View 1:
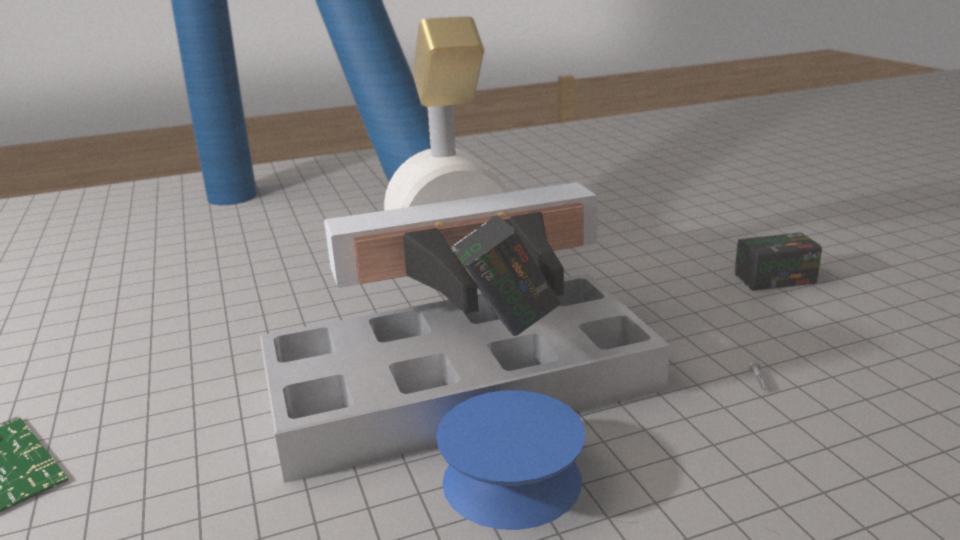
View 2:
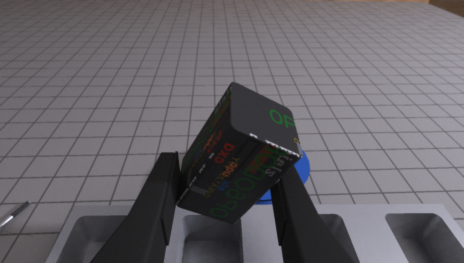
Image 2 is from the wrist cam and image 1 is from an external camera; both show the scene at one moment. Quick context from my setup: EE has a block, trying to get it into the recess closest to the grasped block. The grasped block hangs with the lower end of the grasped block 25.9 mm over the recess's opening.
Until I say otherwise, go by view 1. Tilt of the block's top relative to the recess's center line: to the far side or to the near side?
Near side

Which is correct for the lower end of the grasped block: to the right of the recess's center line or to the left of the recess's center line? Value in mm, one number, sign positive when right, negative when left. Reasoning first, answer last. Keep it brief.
Tip at (528,309), recess at (522,351)
Gap along the axis ≈ 25.9 mm
Pushed straight in, it lands at (529,358)
Its miss has a component of 6.5 px right
Scale that way ≈ 2.1 px/mm
Offset = 6.5 / 2.1 = 3.1 mm
Final answer: 3.1

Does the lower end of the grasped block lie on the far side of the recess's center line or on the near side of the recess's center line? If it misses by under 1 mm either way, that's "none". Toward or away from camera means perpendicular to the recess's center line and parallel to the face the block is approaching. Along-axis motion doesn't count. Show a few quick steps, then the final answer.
View 1: tip at (528,309), recess at (522,351)
View 2: tip at (208,188), recess at (210,241)
Let g be the gap along the axis, d the offset away from view 1's camera, and s the offset to the right in view 1
s ≈ 3.1 mm
In view 1 it looks 19.0 mm out along the axis: 0.86 g + 0.51 d = 19.0
In view 2 it looks 20.0 mm out along the axis: 0.54 g - 0.76 d + 0.35 s = 20.0
Solving: g = 25.9 mm, d = -6.5 mm
Final answer: Near side

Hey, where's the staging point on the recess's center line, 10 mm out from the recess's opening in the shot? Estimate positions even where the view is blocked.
(522,333)

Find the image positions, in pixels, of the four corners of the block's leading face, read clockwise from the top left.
(496,315), (541,283), (562,303), (514,338)

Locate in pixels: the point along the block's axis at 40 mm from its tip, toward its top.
(484,243)

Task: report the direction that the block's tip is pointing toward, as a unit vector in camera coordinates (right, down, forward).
[0.50, 0.75, 0.44]

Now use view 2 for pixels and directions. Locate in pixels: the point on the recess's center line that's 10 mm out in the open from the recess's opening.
(210,227)

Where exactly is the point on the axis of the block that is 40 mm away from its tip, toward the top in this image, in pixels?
(261,121)

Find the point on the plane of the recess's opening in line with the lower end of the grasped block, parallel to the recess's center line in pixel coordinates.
(209,227)
